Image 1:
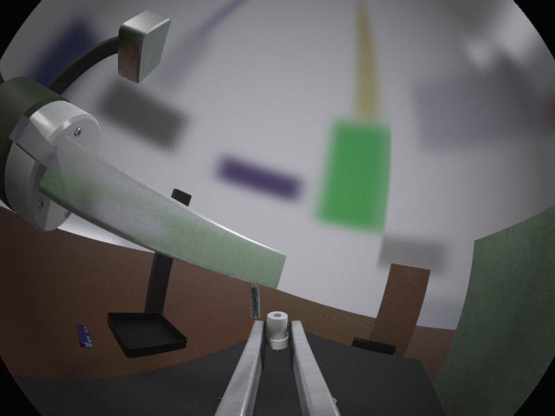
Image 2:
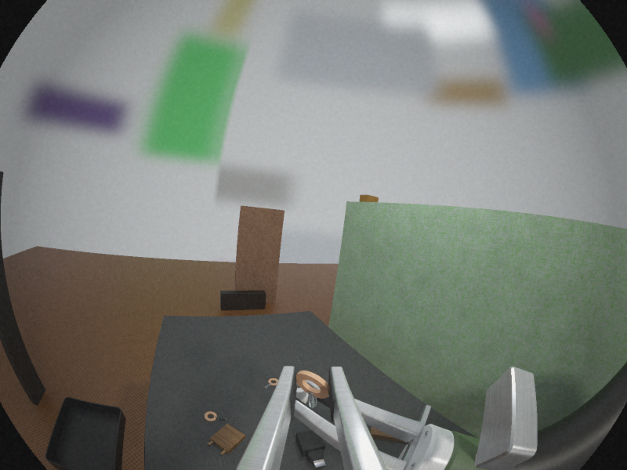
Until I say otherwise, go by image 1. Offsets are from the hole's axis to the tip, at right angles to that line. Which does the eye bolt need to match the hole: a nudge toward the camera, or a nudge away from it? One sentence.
It needs a nudge away from the camera.

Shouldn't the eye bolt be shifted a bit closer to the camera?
No

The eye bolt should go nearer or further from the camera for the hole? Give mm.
Further, 24 mm.

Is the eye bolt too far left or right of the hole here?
left

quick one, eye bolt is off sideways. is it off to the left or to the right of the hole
to the left

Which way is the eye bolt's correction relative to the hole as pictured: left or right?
Right
